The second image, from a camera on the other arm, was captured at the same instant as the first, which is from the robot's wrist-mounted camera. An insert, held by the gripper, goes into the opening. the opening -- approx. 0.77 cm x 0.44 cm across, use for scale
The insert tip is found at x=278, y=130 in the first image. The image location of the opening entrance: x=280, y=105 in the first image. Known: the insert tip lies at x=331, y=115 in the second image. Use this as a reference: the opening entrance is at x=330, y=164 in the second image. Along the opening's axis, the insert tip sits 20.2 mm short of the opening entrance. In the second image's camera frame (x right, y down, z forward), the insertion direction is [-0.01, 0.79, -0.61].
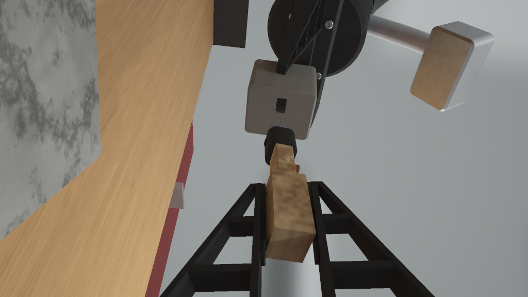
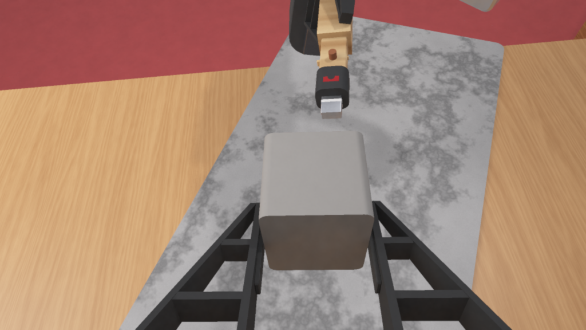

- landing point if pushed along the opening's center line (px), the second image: x=334, y=163
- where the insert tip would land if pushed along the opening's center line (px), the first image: x=281, y=103
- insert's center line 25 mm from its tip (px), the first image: x=282, y=168
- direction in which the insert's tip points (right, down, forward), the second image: [-0.09, 0.84, -0.53]

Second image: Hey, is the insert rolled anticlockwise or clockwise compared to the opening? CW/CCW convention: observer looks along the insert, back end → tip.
clockwise
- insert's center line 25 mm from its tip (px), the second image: x=334, y=61
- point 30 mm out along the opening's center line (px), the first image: x=276, y=147
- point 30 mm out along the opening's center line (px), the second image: x=326, y=95

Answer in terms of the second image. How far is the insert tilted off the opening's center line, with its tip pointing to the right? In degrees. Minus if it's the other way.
-5

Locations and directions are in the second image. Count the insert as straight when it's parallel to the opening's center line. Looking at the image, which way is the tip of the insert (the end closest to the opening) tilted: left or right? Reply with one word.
left
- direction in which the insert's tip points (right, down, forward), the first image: [-0.01, -0.57, 0.82]

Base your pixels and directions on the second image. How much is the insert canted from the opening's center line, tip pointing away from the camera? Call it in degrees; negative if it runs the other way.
5

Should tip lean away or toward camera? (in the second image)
toward

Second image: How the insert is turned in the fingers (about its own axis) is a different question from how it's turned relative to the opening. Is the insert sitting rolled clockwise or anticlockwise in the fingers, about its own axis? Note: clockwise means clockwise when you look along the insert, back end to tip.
clockwise

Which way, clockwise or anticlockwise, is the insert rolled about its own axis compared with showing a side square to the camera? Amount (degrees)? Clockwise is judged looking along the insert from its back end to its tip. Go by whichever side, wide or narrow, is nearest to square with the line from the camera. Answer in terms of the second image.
7 degrees clockwise
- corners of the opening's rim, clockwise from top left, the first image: x=277, y=97, x=287, y=99, x=284, y=113, x=275, y=112

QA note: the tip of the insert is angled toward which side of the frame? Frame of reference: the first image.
Left

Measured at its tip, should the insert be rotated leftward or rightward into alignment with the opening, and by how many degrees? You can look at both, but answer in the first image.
Rightward, 6°
